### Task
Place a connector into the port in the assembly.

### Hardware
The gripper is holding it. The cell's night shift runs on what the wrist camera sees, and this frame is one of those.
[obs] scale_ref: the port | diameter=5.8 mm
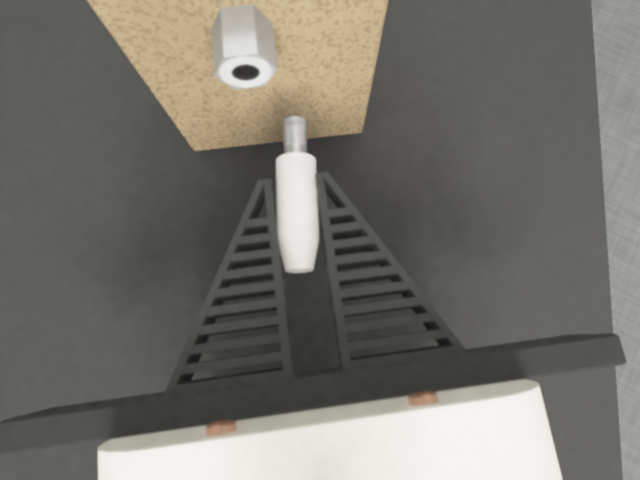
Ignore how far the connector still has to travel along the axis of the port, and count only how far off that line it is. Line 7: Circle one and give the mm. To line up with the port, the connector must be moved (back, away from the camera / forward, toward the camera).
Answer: Forward, toward the camera, 17.4 mm
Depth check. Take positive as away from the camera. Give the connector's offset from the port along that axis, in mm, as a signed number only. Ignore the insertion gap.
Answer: +17.4
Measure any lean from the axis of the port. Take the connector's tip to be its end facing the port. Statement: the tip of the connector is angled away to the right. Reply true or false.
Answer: true
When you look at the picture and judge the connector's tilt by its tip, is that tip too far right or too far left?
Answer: The tip is too far right.
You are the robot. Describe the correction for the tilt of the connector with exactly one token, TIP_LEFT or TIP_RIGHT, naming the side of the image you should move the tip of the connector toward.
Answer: TIP_LEFT
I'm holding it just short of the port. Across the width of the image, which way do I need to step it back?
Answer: To the left.
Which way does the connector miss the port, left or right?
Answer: right
